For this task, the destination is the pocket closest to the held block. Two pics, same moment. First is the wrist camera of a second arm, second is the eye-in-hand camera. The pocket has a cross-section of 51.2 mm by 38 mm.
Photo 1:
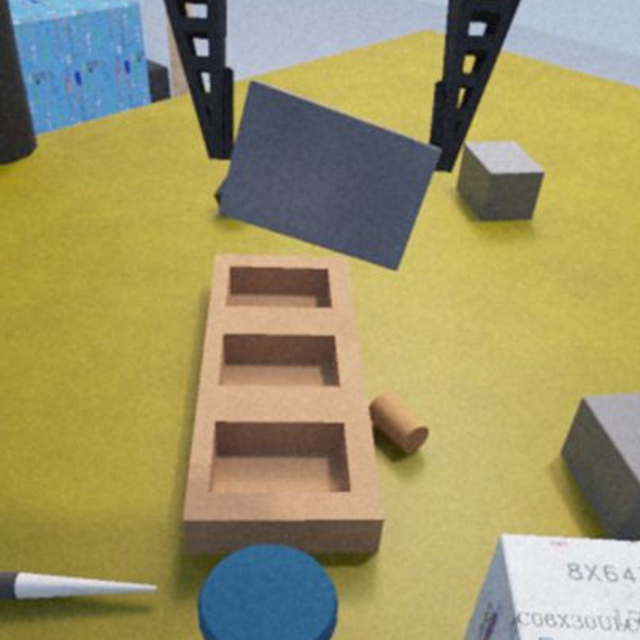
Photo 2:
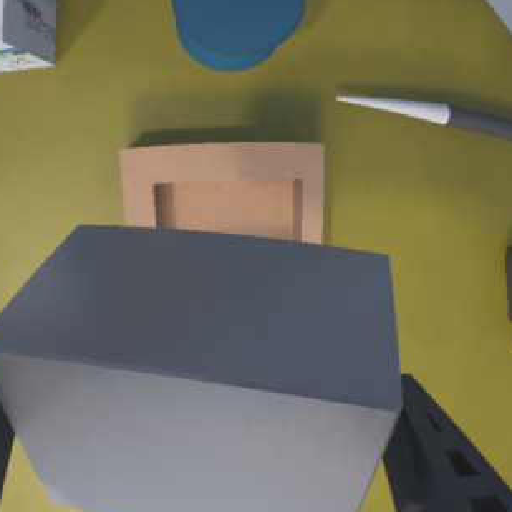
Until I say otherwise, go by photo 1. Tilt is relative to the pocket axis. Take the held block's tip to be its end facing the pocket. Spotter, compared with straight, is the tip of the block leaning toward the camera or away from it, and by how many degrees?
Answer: Toward the camera, 17°

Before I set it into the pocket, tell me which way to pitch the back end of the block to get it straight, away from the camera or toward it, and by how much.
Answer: Toward the camera by 17°

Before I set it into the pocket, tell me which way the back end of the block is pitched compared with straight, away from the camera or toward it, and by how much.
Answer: Away from the camera by 17°

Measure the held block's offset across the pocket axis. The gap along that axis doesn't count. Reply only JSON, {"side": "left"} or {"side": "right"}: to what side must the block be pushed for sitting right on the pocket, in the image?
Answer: {"side": "left"}

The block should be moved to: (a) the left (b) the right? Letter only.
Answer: a

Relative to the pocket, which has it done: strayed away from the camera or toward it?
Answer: toward

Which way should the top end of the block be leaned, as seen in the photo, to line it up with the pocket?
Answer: Left

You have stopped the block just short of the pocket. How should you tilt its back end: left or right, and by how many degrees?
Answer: Left, 15°

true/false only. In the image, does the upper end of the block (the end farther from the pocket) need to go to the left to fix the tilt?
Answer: true
